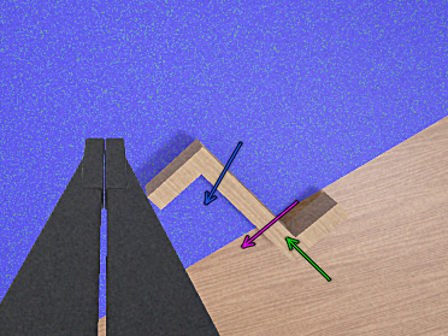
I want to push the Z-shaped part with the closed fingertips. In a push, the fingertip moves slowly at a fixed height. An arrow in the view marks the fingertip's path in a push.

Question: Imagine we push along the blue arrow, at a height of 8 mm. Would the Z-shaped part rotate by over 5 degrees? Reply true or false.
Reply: true
